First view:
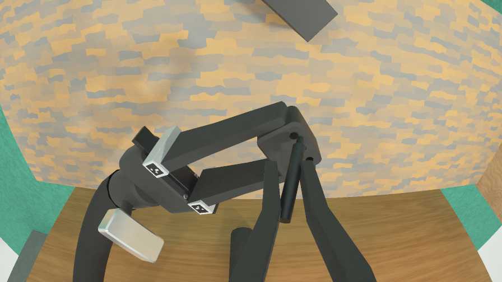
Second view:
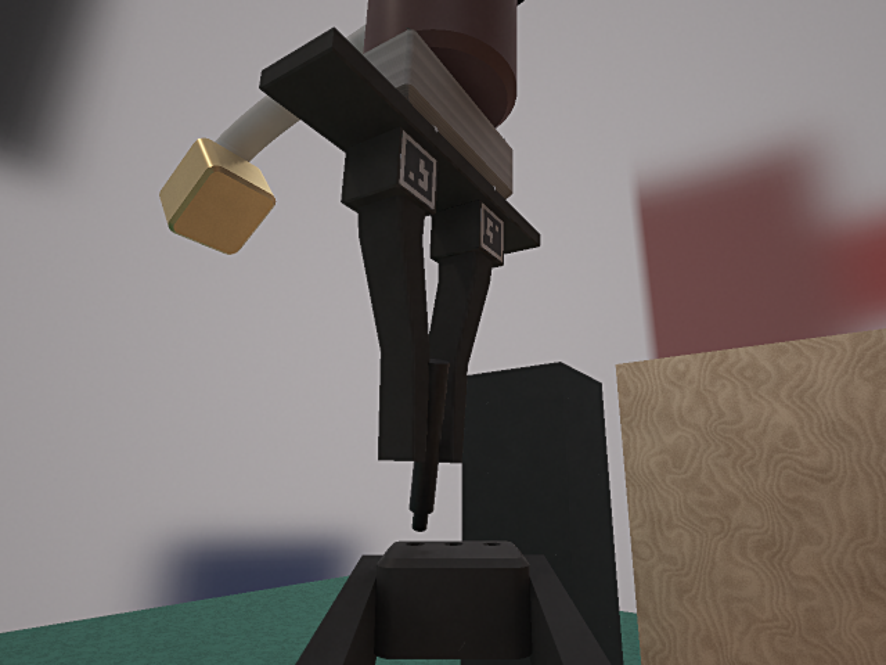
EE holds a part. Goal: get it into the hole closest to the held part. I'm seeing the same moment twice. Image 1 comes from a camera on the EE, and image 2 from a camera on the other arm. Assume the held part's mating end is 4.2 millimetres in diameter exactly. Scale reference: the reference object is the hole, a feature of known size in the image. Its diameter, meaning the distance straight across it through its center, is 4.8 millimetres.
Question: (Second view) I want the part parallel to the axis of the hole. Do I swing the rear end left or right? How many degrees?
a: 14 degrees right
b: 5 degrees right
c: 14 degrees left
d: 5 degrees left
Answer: d
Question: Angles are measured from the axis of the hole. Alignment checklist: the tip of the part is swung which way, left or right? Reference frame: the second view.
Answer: left
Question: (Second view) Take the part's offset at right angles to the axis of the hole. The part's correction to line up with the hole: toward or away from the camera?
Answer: Toward
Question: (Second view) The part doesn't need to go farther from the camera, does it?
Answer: No, it doesn't.
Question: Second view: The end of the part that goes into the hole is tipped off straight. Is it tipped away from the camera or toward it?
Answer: away
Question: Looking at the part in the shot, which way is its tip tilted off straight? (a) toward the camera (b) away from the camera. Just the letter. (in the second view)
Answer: b
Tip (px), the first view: (300, 138)
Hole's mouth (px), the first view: (294, 136)
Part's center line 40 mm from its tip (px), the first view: (286, 206)
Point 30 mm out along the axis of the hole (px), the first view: (300, 174)
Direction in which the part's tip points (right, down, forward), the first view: [0.27, -0.77, 0.58]
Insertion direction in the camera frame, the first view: [0.04, -0.59, 0.80]
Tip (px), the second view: (419, 528)
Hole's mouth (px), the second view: (415, 544)
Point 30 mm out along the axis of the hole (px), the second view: (417, 431)
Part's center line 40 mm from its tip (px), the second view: (433, 387)
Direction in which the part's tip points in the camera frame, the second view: [-0.10, 0.99, 0.12]
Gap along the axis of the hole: 4 mm
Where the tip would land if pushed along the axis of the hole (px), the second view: (419, 541)
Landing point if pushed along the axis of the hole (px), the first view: (300, 134)
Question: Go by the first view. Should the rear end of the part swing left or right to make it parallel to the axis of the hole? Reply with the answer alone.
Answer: Right
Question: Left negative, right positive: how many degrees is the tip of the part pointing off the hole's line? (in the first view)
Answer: 17°
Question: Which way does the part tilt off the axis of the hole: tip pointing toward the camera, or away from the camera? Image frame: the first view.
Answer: Toward
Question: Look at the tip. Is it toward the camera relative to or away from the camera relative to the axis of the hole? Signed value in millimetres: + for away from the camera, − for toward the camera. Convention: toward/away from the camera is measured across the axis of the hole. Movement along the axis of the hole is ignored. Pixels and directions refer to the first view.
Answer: 0
